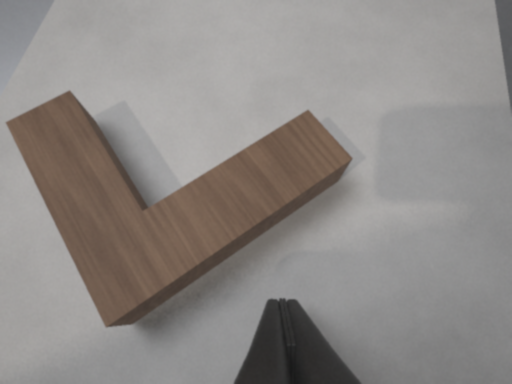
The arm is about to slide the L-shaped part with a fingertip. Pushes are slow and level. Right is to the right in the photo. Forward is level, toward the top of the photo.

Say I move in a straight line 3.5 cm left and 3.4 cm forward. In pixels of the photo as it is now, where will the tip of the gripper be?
(197, 232)

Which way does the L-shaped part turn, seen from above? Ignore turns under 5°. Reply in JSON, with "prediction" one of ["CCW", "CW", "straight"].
{"prediction": "straight"}
